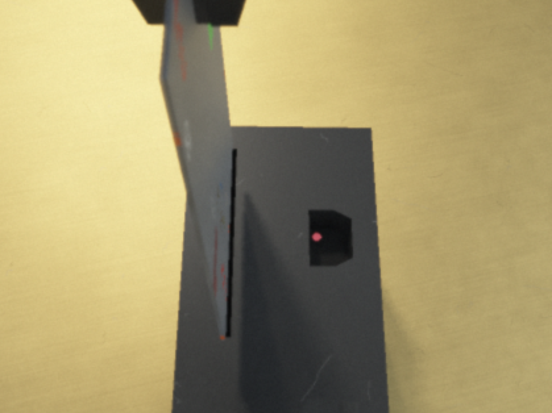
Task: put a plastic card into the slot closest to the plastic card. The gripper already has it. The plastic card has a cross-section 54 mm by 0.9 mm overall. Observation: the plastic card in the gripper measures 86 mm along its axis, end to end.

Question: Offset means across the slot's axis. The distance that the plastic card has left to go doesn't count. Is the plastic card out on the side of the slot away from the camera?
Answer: No
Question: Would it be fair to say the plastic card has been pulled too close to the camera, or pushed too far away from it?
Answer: pulled
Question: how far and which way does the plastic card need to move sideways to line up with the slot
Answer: 1 mm right
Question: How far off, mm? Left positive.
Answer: 1 mm
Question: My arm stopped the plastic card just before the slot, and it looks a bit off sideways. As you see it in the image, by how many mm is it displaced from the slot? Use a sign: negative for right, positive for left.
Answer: +1 mm
